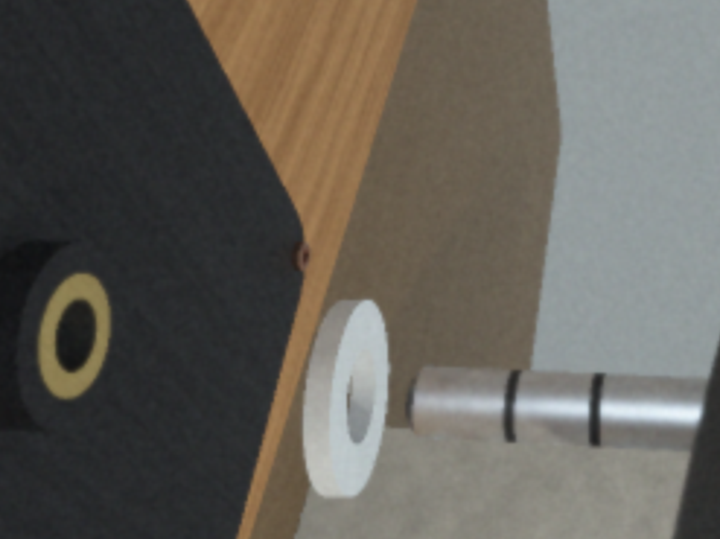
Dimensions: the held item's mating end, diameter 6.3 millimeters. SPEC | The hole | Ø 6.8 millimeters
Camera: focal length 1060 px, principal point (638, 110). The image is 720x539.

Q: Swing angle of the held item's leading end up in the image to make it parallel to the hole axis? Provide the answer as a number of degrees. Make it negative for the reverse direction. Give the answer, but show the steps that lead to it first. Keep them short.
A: Leading end at (412, 401)
20 mm back along its center line: (632, 411)
If it were straight, that would be at (632, 406)
The difference has a component of 4.7 px down in the image
At about 11.58 px/mm, that's 4.7 / 11.58 = 0.4 mm
Its tail end leans asin(0.4 / 20) = 1° that way, so its leading end points up in the image
Answer: -1

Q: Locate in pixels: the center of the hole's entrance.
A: (76, 335)

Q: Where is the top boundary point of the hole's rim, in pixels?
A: (81, 298)

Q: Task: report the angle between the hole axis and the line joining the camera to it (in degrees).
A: 60

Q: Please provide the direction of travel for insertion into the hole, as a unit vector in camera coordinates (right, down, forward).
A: [-1.00, -0.01, 0.05]

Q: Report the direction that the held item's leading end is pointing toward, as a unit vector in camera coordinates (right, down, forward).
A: [-1.00, -0.02, 0.08]

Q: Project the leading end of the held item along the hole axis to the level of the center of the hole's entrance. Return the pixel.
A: (73, 393)
